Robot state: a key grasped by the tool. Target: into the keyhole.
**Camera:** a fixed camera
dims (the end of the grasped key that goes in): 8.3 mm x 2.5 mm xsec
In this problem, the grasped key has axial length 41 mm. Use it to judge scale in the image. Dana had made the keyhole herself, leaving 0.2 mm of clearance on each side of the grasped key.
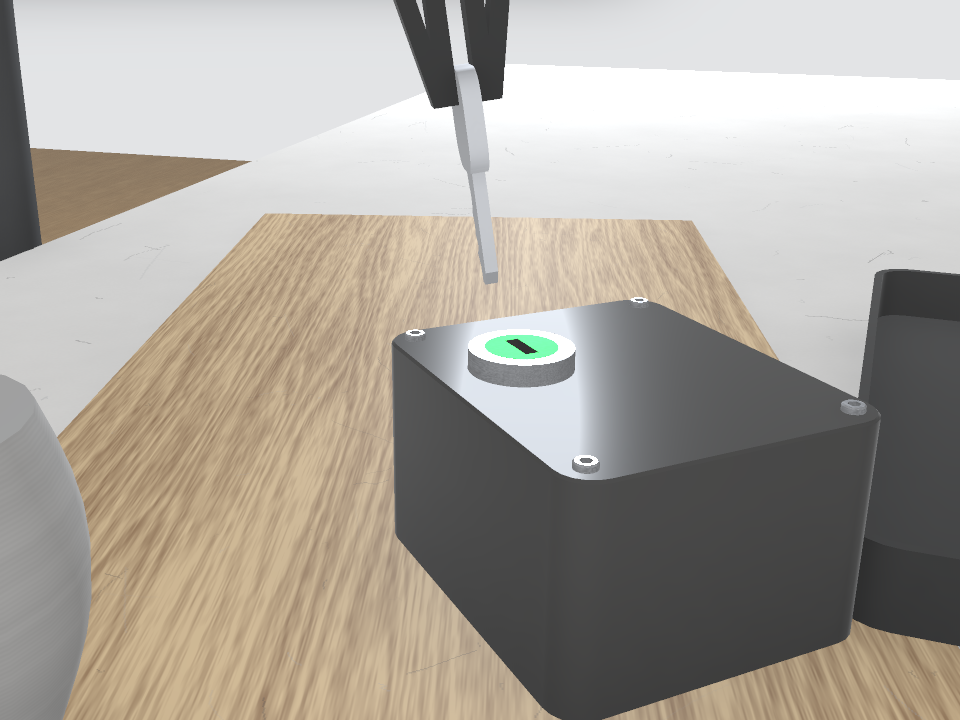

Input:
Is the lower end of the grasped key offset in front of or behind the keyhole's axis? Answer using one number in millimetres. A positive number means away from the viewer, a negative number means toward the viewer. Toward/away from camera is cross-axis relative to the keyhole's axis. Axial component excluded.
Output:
4.0
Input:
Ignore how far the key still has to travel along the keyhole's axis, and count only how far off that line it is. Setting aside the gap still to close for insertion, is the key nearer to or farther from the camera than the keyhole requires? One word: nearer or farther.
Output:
farther
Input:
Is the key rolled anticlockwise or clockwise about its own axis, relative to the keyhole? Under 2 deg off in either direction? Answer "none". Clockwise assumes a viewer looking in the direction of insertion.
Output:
clockwise
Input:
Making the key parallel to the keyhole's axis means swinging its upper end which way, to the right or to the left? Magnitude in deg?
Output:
right, 8.3 deg
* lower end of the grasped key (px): x=490, y=282
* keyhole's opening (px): x=521, y=346
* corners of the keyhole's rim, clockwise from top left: x=504, y=340, x=517, y=338, x=538, y=352, x=525, y=354
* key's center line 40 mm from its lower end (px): x=462, y=72
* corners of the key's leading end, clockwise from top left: x=483, y=281, x=495, y=279, x=497, y=282, x=485, y=284
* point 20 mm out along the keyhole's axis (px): x=524, y=246
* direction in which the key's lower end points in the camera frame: [0.13, 0.94, 0.33]
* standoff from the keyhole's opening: 11.7 mm
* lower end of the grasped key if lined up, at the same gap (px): x=523, y=288
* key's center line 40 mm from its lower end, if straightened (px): x=493, y=70
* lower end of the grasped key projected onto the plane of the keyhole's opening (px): x=489, y=339
